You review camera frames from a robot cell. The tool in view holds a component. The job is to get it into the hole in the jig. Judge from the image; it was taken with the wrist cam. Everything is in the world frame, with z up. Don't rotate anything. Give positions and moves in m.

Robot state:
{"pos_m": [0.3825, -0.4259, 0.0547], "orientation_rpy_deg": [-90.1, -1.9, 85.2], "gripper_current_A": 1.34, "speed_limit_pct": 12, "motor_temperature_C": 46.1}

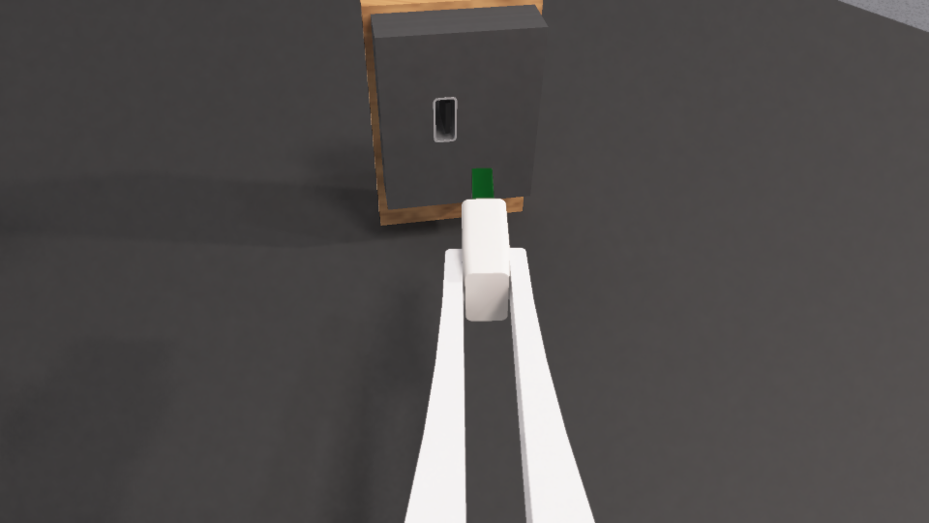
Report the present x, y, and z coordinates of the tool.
[0.3825, -0.4259, 0.0547]
